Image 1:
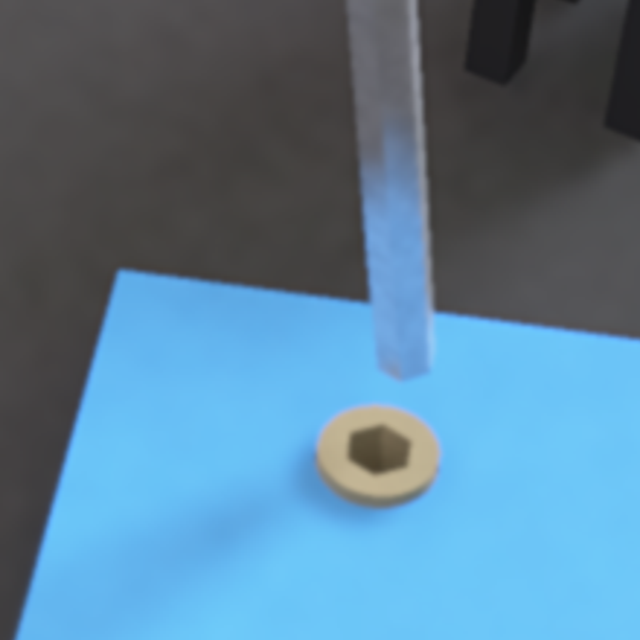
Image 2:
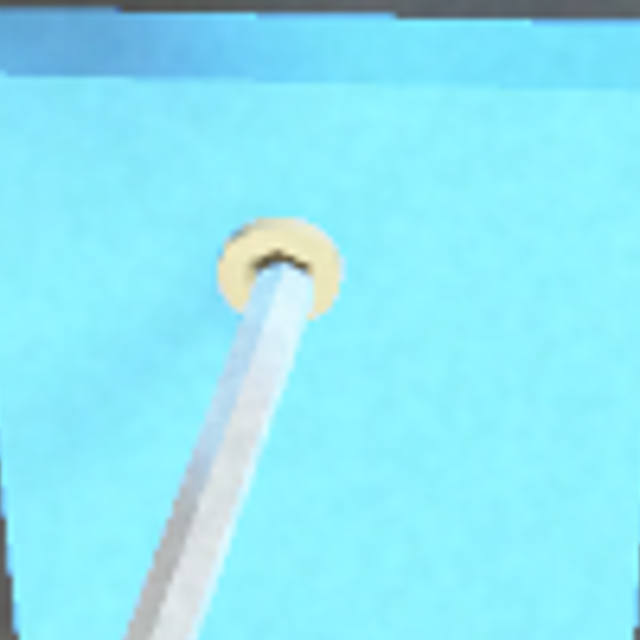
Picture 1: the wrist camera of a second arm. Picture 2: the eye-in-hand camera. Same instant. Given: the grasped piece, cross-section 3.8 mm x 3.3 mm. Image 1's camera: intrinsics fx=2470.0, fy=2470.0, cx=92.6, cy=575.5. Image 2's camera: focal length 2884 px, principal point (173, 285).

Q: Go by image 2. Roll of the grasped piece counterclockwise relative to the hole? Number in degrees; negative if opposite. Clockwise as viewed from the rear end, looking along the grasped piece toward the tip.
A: -3
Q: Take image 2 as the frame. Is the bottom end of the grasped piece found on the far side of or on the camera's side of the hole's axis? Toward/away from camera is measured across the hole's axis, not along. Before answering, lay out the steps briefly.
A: Image 2: tip at (286, 285), hole at (279, 277)
Image 1: tip at (406, 363), hole at (378, 449)
Let g be the gap along the axis, d the offset away from image 2's camera, and s the offset to the right in image 2
s ≈ 0.5 mm
In image 2 it looks 0.4 mm out along the axis: 0.62 g + 0.78 d = 0.4
In image 1 it looks 5.5 mm out along the axis: 0.67 g - 0.73 d - 0.12 s = 5.5
Solving: g = 4.7 mm, d = -3.3 mm
Answer: camera's side
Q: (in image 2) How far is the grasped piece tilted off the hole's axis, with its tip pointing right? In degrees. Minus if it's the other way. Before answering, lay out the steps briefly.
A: Tip at (286, 285)
20 mm back along its center line: (207, 507)
If it were straight, that would be at (257, 511)
The difference has a component of 50.0 px left
At about 18.19 px/mm, that's 50.0 / 18.19 = 2.7 mm
Its rear end leans asin(2.7 / 20) = 8° that way, so its tip points right
Answer: 8
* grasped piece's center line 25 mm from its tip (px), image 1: (384, 39)
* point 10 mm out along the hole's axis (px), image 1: (392, 337)
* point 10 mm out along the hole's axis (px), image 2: (265, 381)
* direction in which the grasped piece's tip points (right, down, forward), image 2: [0.25, -0.61, 0.75]
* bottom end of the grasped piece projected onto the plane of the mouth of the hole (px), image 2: (292, 237)
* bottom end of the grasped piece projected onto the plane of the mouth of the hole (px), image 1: (399, 415)
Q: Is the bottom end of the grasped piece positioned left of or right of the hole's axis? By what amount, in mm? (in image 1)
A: right, 1.0 mm
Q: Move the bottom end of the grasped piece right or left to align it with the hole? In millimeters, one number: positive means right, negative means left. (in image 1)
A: -1.0
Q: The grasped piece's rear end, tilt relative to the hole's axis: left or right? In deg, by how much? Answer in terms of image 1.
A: left, 8°
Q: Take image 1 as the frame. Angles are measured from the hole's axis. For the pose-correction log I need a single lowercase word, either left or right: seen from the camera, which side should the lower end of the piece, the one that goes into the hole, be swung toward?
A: left
